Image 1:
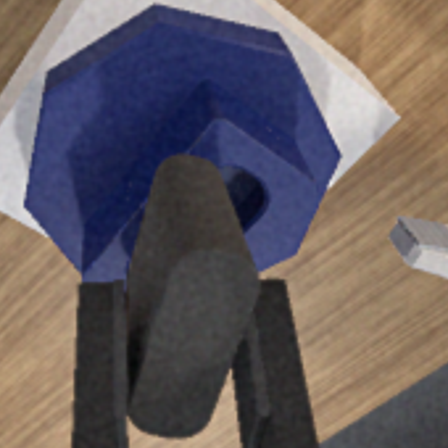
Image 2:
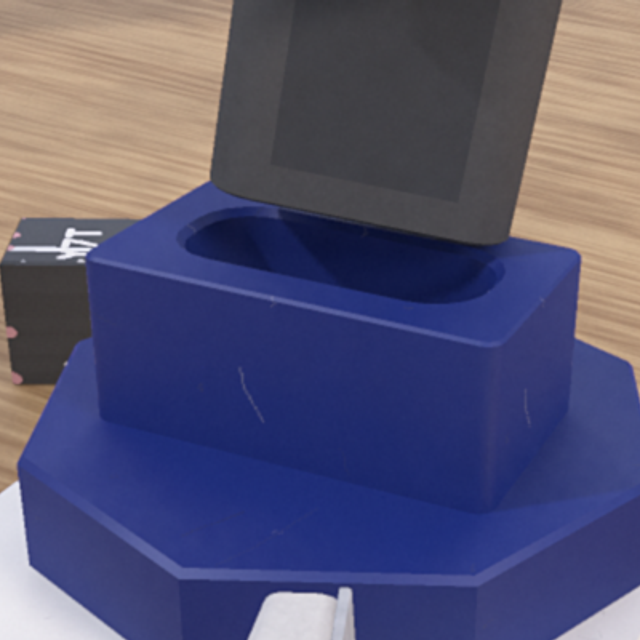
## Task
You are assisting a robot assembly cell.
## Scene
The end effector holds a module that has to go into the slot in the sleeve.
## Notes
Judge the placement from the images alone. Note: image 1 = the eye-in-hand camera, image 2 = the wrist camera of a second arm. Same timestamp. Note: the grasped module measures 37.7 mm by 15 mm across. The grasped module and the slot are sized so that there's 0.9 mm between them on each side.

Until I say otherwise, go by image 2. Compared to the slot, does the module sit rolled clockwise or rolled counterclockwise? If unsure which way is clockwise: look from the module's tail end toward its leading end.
Counterclockwise
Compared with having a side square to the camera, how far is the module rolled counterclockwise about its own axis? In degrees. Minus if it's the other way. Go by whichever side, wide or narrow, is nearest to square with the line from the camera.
0
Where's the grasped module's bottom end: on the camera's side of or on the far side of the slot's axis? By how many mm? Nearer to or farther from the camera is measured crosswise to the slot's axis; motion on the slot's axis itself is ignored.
Far side, 6.5 mm
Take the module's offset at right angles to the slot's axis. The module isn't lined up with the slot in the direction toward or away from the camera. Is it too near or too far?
Too far
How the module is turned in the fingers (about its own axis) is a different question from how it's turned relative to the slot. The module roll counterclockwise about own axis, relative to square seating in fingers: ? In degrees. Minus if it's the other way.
-15
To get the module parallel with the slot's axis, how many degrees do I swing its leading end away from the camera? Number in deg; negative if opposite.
+3
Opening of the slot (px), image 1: [195, 236]
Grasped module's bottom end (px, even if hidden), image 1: [172, 232]
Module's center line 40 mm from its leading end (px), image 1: [186, 326]
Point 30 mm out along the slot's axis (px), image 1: [212, 321]
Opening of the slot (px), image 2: [339, 252]
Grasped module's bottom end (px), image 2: [361, 205]
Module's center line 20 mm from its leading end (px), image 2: [390, 47]
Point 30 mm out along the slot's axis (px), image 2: [339, 5]
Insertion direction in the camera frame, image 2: [-0.06, 0.87, 0.49]
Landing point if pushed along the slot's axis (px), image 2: [361, 232]
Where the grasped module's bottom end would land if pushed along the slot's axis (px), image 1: [170, 223]
